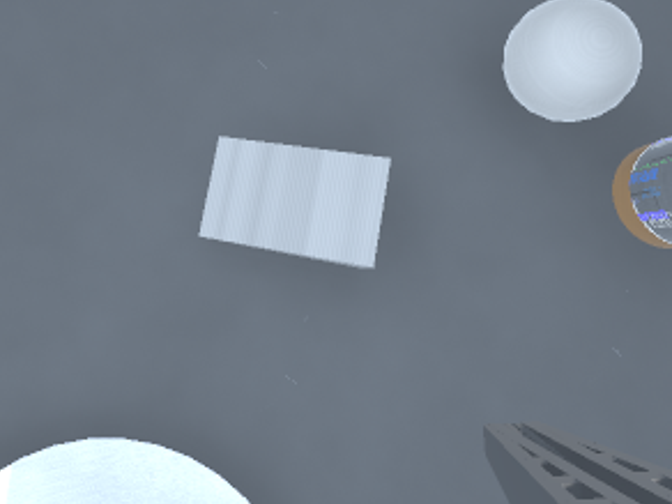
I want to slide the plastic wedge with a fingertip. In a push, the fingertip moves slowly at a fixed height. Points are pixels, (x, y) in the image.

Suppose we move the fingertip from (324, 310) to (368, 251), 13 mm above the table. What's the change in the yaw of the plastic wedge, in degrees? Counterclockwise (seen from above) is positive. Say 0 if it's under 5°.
14

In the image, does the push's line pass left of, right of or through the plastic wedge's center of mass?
Right of it

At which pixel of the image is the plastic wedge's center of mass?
(313, 204)

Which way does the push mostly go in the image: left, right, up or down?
up
